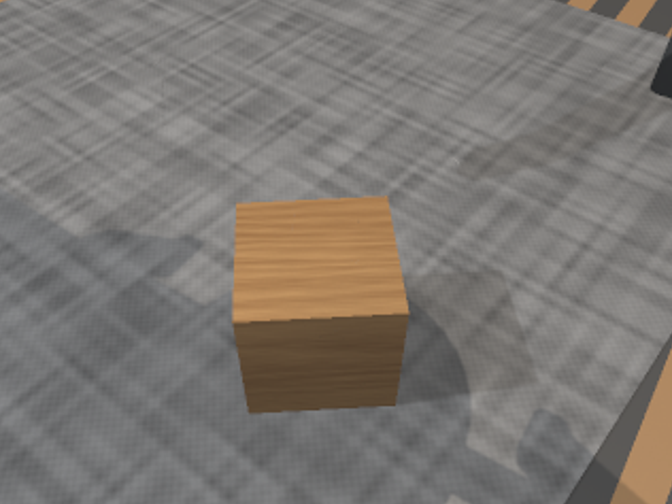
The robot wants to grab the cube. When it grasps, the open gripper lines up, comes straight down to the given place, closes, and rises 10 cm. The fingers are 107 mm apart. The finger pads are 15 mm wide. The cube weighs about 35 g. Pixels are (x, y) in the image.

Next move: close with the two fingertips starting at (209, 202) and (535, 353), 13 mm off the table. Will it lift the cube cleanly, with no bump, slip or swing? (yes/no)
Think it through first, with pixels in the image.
Way in: clear.
The fingers overlap it by 26 mm from their tips.
They meet a corner or a slope.
That's too steep for friction to hold.
Answer: no
